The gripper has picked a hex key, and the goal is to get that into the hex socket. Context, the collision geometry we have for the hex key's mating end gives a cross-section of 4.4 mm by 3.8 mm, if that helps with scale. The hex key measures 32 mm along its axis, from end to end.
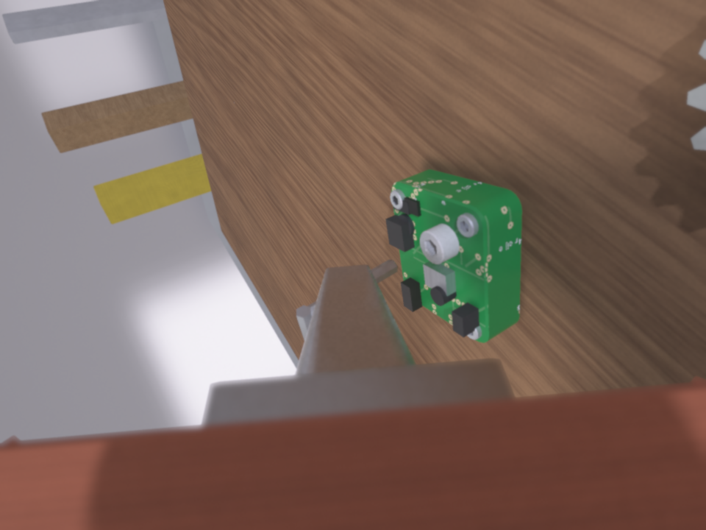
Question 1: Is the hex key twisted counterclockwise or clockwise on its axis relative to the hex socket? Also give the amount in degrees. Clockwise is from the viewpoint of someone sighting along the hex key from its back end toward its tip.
Hard to tell from this view: somewhere between 21 degrees clockwise and 8 degrees counterclockwise. A closer look or another angle would help.

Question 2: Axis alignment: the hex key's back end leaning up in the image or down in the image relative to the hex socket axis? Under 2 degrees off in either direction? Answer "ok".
down

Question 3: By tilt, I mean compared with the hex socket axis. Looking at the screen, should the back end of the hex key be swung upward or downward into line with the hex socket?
upward

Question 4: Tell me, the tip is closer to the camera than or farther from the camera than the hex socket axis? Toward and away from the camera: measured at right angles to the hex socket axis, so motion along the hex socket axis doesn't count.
farther

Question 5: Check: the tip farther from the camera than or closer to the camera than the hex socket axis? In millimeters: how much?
farther, 2.5 mm

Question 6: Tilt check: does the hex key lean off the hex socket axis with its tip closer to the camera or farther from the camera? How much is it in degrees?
closer, 3 degrees

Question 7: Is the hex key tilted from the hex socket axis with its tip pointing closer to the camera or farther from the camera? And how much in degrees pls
closer, 3 degrees

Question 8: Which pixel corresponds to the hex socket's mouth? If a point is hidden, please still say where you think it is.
[430, 248]

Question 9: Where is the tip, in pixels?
[393, 265]

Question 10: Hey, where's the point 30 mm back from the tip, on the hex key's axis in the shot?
[305, 316]

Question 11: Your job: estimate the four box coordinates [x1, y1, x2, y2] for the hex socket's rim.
[425, 240, 436, 255]

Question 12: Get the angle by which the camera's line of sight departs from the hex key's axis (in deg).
65 degrees

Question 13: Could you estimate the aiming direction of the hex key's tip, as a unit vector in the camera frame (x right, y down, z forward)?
[0.82, -0.46, 0.34]

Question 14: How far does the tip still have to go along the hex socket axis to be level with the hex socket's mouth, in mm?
12.2 mm

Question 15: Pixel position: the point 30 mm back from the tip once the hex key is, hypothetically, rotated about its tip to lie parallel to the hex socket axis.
[303, 309]

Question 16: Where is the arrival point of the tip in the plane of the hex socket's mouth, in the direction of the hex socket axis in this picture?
[426, 249]
